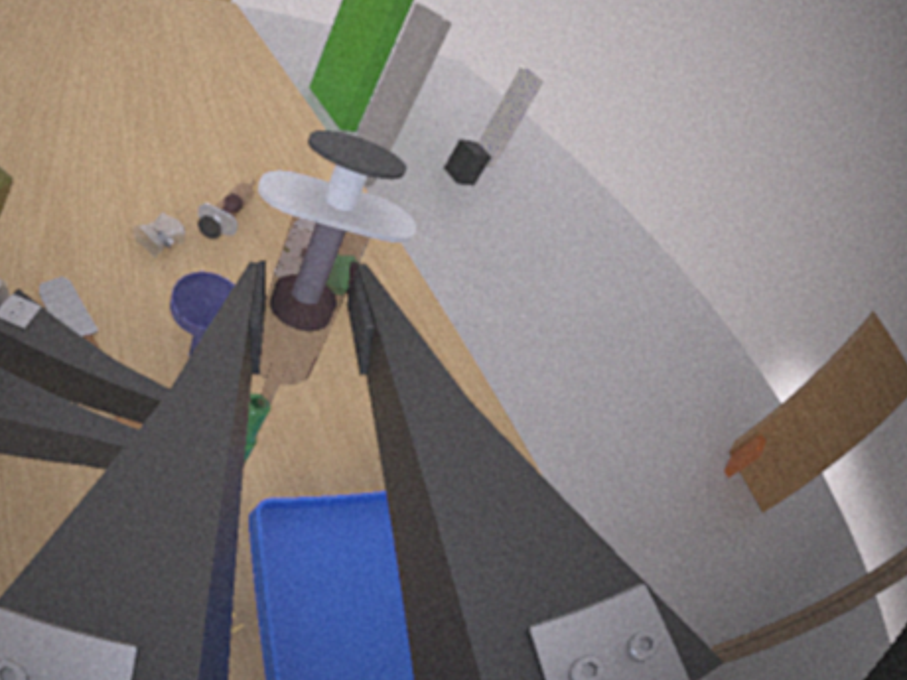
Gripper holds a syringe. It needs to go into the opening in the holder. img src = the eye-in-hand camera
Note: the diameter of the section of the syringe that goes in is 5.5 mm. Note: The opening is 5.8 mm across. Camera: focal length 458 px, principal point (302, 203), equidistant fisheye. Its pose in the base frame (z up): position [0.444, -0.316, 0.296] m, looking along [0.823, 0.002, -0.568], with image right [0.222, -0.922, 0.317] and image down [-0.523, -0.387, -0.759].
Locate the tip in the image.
(264, 402)
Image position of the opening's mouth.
(257, 403)
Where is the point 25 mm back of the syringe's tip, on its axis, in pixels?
(282, 357)
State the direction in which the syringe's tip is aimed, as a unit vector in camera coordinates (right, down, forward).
[-0.28, 0.87, 0.41]
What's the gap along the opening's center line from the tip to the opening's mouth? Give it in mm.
4 mm
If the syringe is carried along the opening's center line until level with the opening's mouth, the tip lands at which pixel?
(261, 408)
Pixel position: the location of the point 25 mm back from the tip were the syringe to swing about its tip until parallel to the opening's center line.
(288, 356)
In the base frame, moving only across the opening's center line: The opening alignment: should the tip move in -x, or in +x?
+x
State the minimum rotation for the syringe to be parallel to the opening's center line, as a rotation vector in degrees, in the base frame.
[4, 3, -1]
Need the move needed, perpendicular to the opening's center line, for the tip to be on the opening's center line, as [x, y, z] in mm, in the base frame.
[2.0, 1.9, -0.5]
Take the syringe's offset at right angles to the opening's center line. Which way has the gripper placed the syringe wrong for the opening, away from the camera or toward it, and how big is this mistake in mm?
Toward the camera, 2 mm.
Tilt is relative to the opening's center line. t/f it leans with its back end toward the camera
true
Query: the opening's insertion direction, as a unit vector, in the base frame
[-0.23, 0.00, -0.97]
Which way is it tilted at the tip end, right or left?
right
